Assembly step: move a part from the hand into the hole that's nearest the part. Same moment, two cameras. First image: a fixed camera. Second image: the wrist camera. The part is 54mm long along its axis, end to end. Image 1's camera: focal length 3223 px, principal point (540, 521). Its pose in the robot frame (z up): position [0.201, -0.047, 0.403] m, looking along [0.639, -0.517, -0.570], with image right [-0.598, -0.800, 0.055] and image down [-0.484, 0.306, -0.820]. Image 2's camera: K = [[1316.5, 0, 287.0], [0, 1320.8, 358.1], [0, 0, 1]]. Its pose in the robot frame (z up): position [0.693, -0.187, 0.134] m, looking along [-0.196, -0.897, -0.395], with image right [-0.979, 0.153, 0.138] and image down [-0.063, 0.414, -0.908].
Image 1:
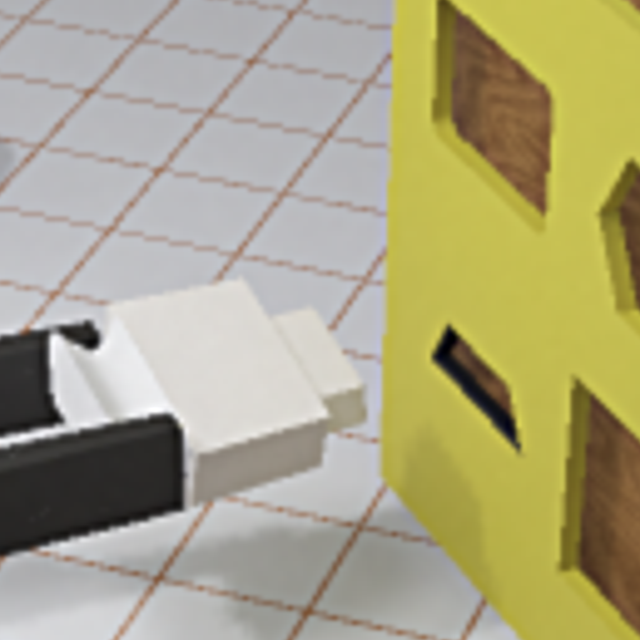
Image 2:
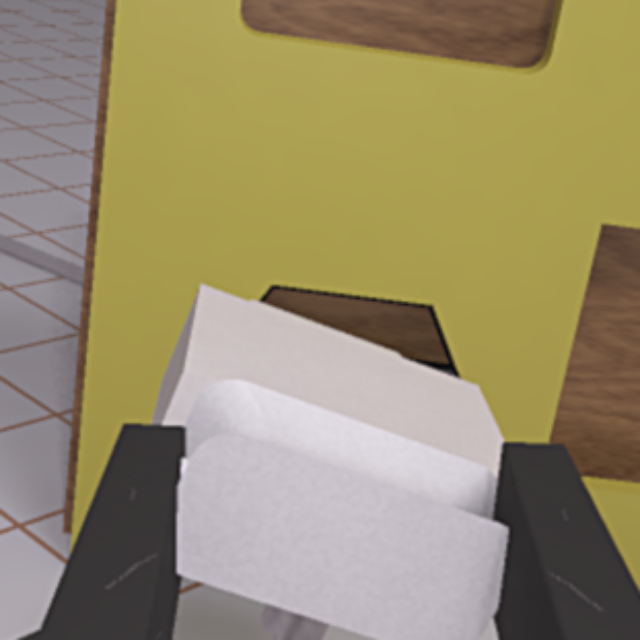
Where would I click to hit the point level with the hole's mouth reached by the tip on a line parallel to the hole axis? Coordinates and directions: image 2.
(311, 278)

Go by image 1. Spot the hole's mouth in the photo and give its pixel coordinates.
(476, 380)

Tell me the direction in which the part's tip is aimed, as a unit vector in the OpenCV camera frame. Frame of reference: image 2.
[-0.03, -0.41, 0.91]

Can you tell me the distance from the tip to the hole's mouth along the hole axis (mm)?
28.1 mm

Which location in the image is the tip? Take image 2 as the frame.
(316, 345)

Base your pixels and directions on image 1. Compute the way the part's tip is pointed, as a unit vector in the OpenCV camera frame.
[0.87, -0.25, 0.43]

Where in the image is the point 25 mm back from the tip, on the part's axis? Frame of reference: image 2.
(326, 426)

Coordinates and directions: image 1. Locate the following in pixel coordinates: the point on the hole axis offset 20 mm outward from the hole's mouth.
(388, 401)

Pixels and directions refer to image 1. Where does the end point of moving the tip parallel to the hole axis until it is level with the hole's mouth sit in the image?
(462, 329)

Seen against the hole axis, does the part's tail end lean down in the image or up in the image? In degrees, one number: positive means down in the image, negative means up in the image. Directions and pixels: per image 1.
1

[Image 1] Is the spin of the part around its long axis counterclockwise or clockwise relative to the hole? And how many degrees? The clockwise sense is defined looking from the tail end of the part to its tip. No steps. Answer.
Clockwise, 14°

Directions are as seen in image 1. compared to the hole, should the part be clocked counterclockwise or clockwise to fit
counterclockwise

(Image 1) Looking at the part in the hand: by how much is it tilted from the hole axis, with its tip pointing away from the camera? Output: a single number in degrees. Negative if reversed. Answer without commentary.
1

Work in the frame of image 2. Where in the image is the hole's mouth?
(346, 330)

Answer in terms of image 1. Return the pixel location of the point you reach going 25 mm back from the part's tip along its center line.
(222, 386)

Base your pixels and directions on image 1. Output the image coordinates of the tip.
(337, 357)

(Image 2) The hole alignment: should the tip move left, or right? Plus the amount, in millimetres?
Right, 4.9 mm
